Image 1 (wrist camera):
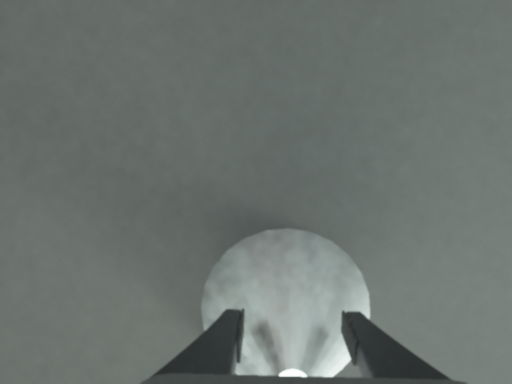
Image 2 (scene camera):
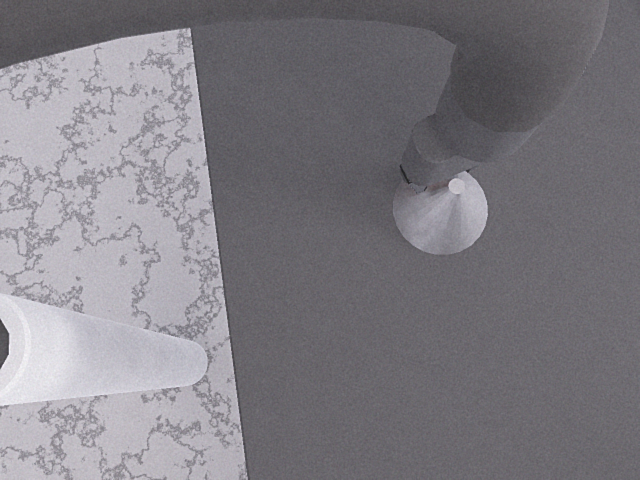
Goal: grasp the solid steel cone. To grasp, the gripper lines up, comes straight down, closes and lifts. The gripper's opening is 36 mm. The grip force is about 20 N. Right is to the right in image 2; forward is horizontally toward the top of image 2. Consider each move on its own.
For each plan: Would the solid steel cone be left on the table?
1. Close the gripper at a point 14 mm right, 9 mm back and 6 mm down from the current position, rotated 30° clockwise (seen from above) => Yes.
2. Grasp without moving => Yes.
